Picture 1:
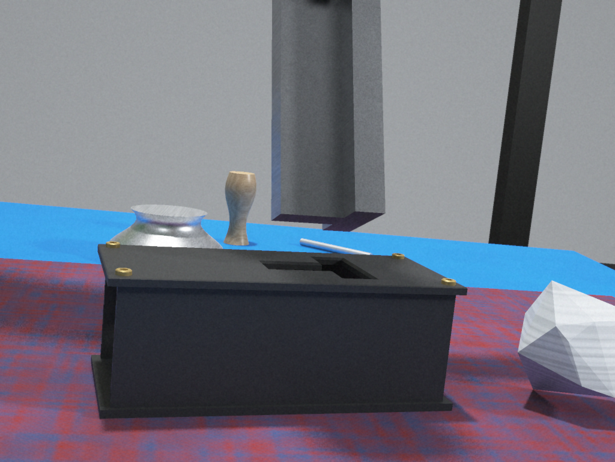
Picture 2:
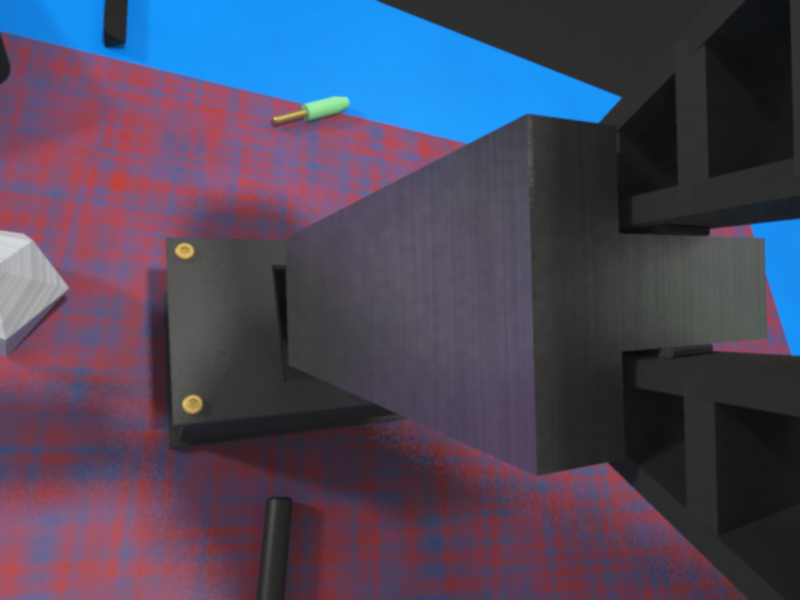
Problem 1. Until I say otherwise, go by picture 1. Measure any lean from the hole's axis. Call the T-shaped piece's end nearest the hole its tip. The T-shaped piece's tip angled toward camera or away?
toward
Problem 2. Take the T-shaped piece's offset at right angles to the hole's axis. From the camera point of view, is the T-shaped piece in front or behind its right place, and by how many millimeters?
Behind, 0.8 mm
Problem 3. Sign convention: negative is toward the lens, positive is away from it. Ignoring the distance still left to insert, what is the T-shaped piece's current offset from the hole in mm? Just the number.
0.8
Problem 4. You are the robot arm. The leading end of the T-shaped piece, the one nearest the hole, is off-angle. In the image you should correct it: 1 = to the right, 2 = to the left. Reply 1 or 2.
2
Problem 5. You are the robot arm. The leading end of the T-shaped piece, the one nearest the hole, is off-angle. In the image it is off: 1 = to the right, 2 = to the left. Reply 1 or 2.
1
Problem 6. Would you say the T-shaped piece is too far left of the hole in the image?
No
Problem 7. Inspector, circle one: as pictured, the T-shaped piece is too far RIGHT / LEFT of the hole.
Right
